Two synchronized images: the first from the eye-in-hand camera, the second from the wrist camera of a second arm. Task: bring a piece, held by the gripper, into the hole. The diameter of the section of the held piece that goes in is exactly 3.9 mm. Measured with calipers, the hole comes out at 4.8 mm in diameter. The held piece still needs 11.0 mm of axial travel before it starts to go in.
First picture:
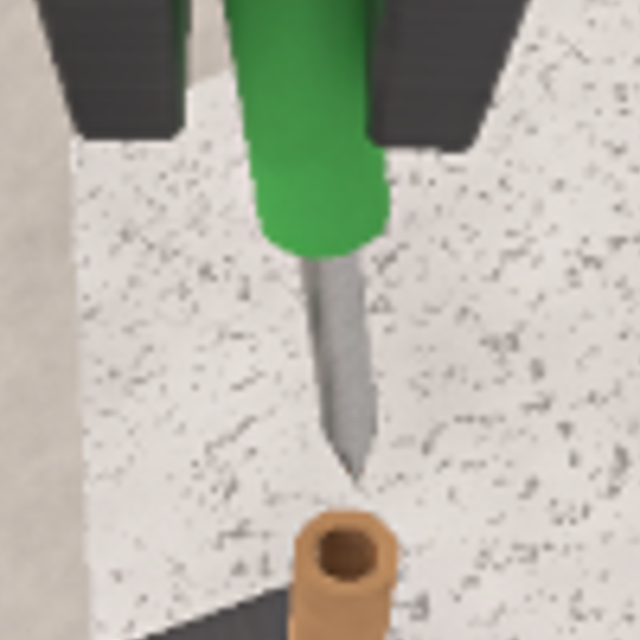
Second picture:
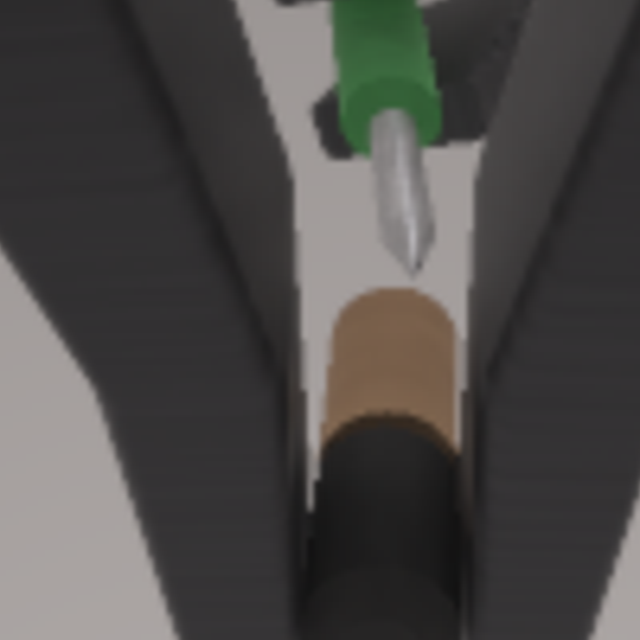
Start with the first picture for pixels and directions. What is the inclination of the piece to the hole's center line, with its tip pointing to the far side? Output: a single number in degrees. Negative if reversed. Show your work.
If it were straight, the piece would be seen about 36° from end-on
It's seen about 39° from end-on
Its tail end leans 39 - 36 = 3° to the far side, so its tip points to the near side
Answer: -3
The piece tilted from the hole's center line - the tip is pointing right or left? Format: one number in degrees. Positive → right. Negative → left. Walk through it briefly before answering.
Tip at (356, 479)
30 mm back along its center line: (318, 165)
If it were straight, that would be at (387, 181)
The difference has a component of 70.7 px left
At about 17.16 px/mm, that's 70.7 / 17.16 = 4.1 mm
Its tail end leans asin(4.1 / 30) = 8° that way, so its tip points right
Answer: 8
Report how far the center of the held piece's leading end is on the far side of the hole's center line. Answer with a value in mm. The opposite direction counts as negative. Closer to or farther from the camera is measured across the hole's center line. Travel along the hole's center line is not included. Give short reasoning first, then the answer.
The first picture: tip at (356, 479), hole at (346, 551)
The second picture: tip at (413, 273), hole at (394, 341)
Let g be the gap along the axis, d the offset away from the first picture's camera, and s the offset to the right in the first picture
s ≈ 0.1 mm
In the first picture it looks 5.1 mm out along the axis: 0.56 g + 0.83 d = 5.1
In the second picture it looks 5.0 mm out along the axis: 0.43 g - 0.34 d - 0.84 s = 5.0
Solving: g = 10.9 mm, d = -1.2 mm
Answer: -1.2
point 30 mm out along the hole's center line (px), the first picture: (374, 290)
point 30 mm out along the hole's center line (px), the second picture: (402, 185)
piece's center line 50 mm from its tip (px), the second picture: (375, 14)
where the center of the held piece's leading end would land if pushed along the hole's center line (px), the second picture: (411, 338)
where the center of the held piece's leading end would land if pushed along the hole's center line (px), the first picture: (347, 563)
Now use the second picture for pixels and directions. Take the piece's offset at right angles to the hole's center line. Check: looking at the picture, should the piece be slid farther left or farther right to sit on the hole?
Farther left
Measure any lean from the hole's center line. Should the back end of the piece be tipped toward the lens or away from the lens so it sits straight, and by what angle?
Away from the lens, 7°
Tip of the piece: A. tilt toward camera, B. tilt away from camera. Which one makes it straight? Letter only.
A
